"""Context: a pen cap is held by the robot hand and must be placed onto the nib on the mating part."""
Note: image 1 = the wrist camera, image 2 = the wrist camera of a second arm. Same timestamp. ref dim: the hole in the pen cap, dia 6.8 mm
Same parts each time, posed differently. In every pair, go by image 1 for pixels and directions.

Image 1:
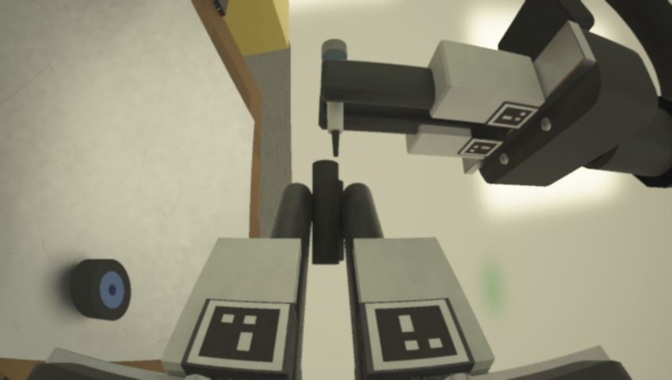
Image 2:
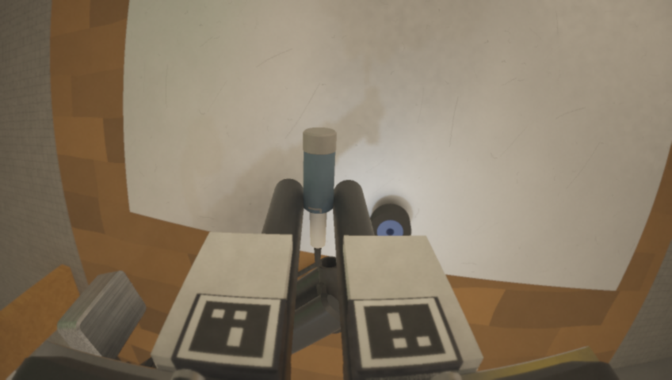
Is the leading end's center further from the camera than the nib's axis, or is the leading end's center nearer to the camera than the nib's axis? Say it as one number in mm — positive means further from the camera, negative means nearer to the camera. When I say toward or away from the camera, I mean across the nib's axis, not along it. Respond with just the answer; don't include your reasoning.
4.5
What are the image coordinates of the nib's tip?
[335, 156]
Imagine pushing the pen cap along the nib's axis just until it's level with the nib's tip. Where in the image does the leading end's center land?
[325, 161]
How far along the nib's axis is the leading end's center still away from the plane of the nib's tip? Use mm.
0.9 mm

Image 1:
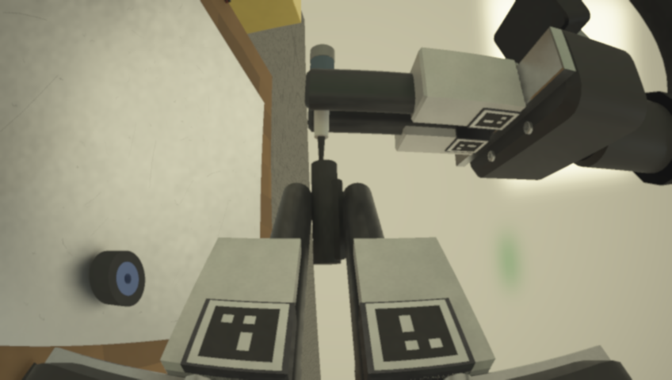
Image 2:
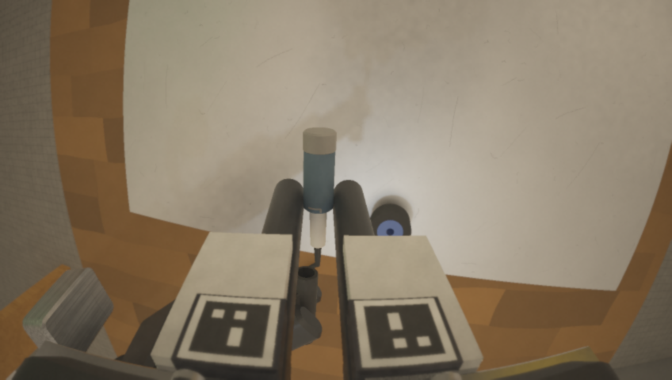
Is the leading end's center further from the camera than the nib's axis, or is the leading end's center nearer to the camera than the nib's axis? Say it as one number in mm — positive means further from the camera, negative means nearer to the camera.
-4.4
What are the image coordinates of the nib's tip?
[321, 161]
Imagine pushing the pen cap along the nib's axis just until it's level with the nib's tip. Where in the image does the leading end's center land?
[323, 157]
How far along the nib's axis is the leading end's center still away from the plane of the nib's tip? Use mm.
2.5 mm

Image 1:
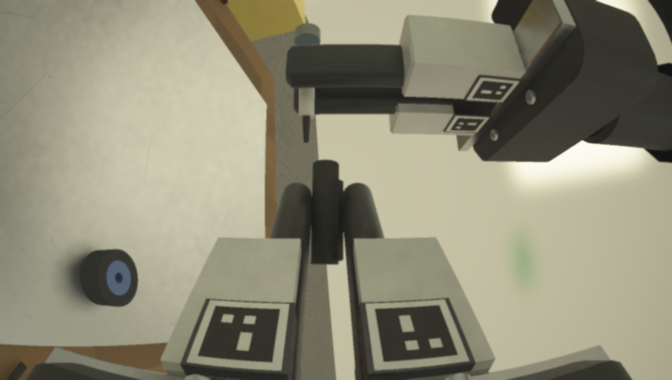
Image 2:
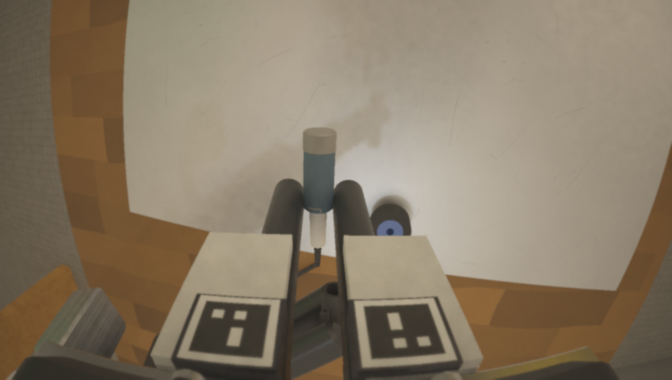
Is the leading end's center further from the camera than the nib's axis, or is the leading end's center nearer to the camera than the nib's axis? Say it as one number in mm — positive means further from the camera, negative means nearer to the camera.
6.0
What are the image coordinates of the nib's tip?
[306, 141]
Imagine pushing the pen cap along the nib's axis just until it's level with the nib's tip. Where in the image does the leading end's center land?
[325, 147]
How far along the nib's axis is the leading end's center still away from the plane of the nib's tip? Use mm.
6.2 mm
